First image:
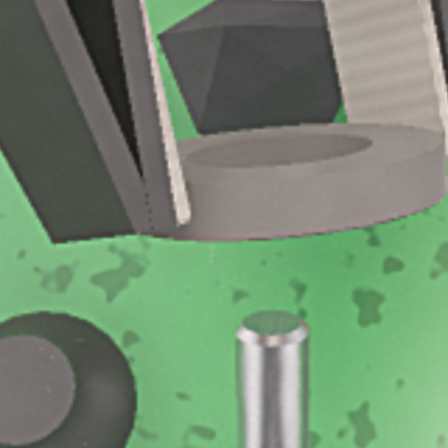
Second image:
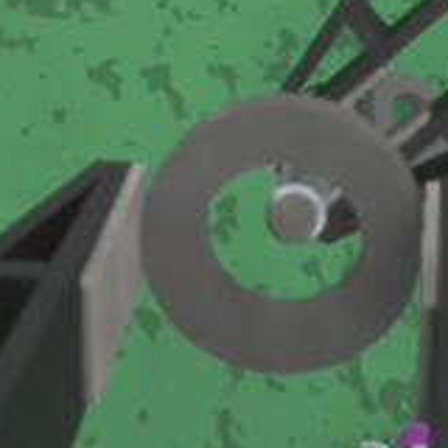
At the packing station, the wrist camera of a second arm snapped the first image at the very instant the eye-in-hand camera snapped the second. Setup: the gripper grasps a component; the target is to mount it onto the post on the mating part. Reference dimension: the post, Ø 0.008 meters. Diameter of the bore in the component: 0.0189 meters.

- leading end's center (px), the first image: (283, 203)
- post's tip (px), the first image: (272, 322)
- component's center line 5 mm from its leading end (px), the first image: (279, 154)
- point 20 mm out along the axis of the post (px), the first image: (270, 140)
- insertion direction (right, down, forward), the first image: [-0.03, 0.92, 0.40]
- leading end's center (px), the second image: (286, 224)
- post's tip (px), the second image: (294, 216)
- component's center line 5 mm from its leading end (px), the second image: (281, 240)
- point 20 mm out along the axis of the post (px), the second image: (283, 250)
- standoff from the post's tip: 13.7 mm
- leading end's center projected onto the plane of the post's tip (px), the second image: (293, 203)
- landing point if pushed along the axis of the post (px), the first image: (284, 326)
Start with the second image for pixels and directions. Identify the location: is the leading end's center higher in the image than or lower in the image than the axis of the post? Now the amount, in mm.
1.7 mm higher
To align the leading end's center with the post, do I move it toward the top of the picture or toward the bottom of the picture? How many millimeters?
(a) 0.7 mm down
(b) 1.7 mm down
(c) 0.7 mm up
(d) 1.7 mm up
b
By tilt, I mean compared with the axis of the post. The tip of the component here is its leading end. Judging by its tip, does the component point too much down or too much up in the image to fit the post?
up
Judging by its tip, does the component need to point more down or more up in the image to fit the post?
down
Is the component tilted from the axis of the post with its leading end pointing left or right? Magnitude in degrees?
2.7 degrees right
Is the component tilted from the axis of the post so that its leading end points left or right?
right
